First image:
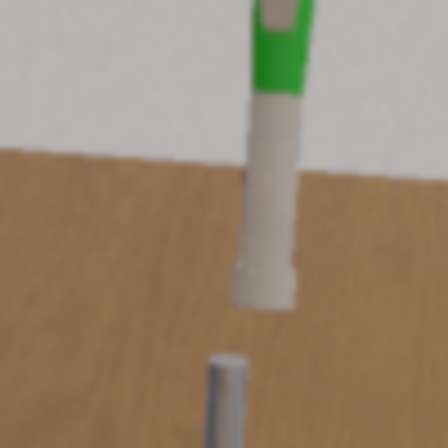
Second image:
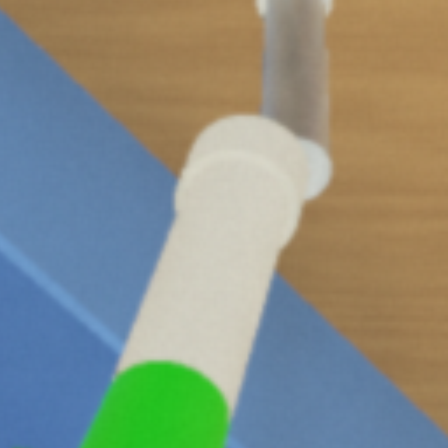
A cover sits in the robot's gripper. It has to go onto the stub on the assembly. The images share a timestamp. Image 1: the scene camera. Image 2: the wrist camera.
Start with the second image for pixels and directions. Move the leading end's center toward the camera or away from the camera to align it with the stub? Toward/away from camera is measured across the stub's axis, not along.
Away
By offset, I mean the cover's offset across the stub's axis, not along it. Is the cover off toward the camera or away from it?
toward
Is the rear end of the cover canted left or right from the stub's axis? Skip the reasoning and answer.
Left
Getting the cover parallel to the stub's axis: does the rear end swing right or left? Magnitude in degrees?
Right, 8 degrees
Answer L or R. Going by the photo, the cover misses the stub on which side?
L
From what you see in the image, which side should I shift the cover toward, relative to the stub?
The right
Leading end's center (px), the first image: (261, 306)
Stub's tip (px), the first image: (228, 360)
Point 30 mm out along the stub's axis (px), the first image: (238, 218)
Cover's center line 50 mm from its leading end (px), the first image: (279, 65)
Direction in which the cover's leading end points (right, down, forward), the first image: [-0.08, 0.99, 0.10]
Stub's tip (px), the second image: (295, 170)
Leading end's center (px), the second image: (248, 169)
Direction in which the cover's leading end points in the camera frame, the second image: [0.23, -0.64, 0.73]
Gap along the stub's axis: 10.5 mm
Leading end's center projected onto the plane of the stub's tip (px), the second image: (250, 124)
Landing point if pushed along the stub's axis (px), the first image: (258, 355)
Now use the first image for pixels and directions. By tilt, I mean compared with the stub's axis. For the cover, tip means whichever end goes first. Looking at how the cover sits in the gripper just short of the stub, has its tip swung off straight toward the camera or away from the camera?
Its tip has swung 8° toward the camera.
